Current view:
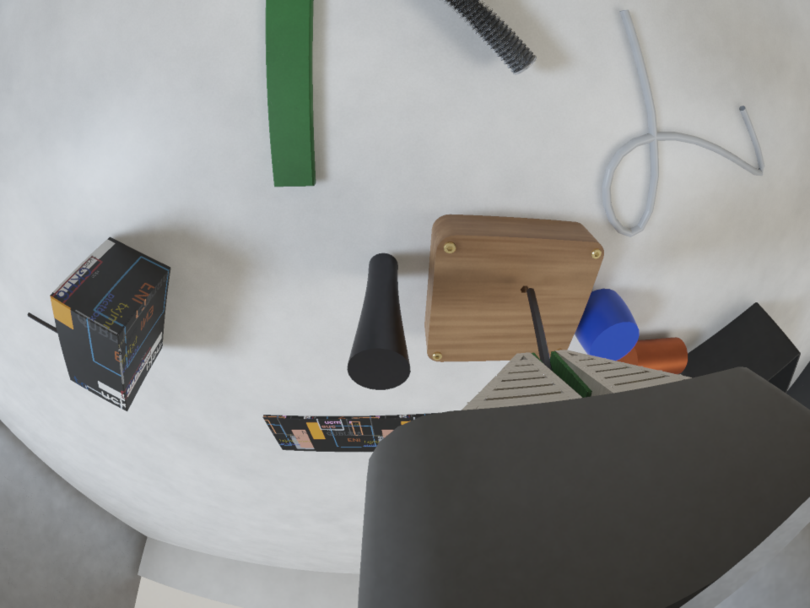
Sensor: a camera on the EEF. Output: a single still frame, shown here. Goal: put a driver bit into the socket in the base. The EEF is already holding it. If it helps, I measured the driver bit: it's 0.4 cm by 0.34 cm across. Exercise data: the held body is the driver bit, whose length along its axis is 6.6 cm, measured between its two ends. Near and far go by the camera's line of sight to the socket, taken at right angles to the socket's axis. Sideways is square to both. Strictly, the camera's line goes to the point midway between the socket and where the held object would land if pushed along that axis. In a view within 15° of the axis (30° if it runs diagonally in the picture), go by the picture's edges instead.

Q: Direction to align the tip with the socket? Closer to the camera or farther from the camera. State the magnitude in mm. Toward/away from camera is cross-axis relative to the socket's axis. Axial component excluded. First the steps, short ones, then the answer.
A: Tip at (530, 290), socket at (524, 289)
Gap along the axis ≈ 7.8 mm
Pushed straight in, it lands at (525, 280)
Its miss has a component of 7.4 px closer to the camera
Scale that way ≈ 1.65 px/mm
Offset = 7.4 / 1.65 = 4.5 mm
=> 4.5 mm farther
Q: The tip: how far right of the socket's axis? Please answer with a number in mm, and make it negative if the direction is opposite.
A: +2.1
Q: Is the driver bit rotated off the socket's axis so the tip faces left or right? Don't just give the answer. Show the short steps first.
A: Tip at (530, 290)
30 mm back along its center line: (540, 338)
If it were straight, that would be at (552, 337)
The difference has a component of 11.0 px left
At about 2.6 px/mm, that's 11.0 / 2.6 = 4.2 mm
Its back end leans asin(4.2 / 30) = 8° that way, so its tip points right
=> Right
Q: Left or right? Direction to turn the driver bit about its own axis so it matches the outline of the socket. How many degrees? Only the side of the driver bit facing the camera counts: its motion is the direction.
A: Unclear from this view: probably between 30 degrees left and 7 degrees right. I'd look again from closer, or from another side.
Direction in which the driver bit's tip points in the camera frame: [0.14, -0.60, 0.79]
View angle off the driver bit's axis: 38 degrees
